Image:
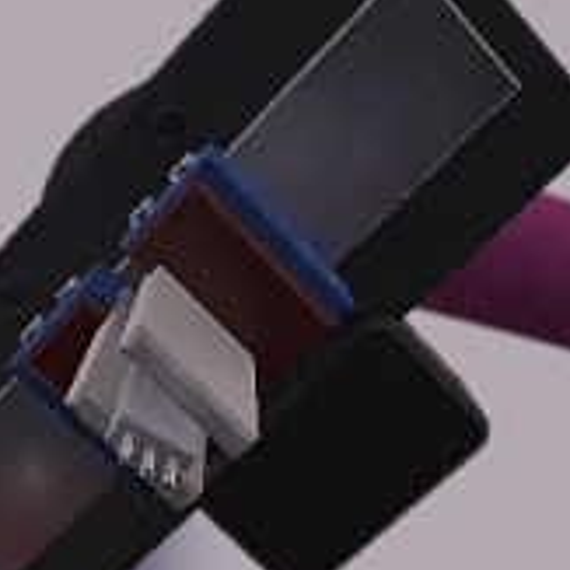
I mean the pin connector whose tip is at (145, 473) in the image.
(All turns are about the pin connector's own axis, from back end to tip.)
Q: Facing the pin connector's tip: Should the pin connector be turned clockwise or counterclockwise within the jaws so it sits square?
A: clockwise
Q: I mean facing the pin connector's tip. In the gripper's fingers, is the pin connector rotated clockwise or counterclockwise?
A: counterclockwise
